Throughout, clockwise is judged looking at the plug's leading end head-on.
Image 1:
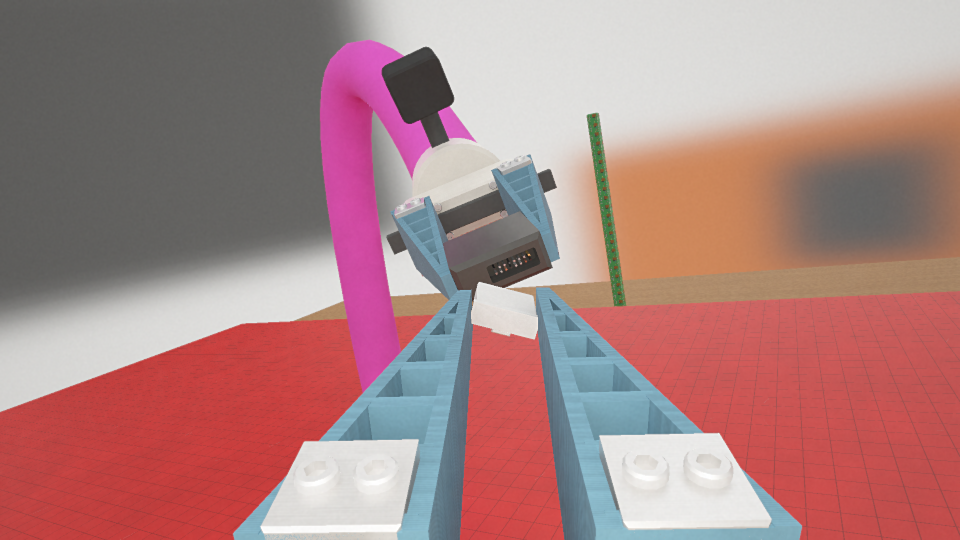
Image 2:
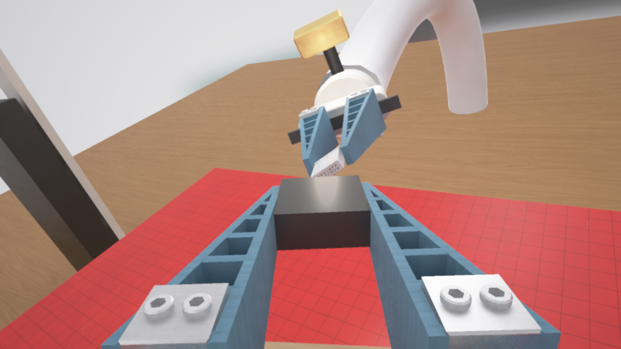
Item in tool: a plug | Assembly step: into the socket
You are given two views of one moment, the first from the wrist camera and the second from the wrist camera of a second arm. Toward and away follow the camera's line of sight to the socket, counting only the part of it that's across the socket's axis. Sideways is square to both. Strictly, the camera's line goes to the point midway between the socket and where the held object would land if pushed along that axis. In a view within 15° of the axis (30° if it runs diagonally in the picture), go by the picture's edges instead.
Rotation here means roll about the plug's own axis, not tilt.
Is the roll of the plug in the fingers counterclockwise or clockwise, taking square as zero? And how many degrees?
17° counterclockwise
